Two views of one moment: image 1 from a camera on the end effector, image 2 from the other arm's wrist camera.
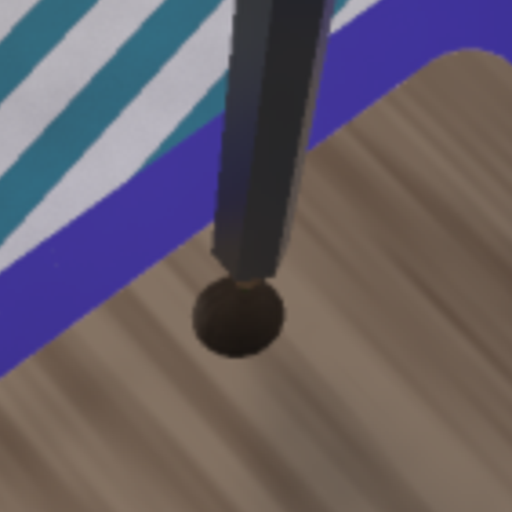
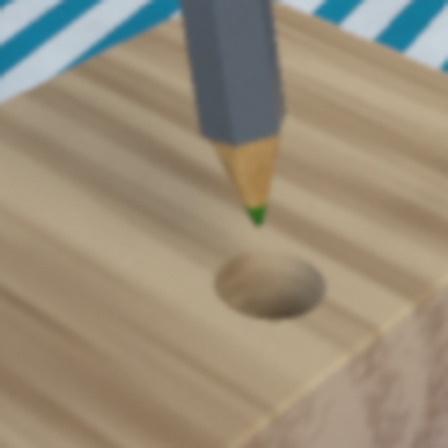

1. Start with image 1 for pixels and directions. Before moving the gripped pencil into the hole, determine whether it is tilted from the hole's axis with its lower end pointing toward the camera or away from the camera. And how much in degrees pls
Away, 7.0 degrees
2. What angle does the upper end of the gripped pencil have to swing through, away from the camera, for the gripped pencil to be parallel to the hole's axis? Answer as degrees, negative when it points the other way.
7.0
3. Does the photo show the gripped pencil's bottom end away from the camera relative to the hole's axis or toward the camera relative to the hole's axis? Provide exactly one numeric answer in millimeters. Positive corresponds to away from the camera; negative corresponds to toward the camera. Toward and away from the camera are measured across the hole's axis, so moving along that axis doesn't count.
-0.5
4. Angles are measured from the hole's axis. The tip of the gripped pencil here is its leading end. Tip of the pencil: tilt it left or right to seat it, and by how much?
Right by 7.6°
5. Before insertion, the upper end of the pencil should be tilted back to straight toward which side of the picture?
Left
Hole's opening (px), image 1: (238, 315)
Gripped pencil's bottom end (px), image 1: (244, 287)
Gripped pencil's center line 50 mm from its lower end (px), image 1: (270, 104)
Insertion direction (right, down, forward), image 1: [0.02, 0.40, 0.92]
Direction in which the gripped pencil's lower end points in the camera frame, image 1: [-0.14, 0.32, 0.94]
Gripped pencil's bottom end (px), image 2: (258, 224)
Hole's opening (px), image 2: (270, 284)
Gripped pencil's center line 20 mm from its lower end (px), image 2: (234, 63)
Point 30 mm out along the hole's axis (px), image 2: (284, 54)
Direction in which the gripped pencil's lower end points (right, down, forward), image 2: [0.14, 0.89, 0.44]
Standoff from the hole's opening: 8.3 mm
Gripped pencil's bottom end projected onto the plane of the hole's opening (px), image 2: (255, 284)
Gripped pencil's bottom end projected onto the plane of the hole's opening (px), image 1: (250, 316)
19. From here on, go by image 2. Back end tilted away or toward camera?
away
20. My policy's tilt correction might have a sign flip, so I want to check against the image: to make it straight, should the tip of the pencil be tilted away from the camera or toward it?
The tip should be tilted away from the camera.
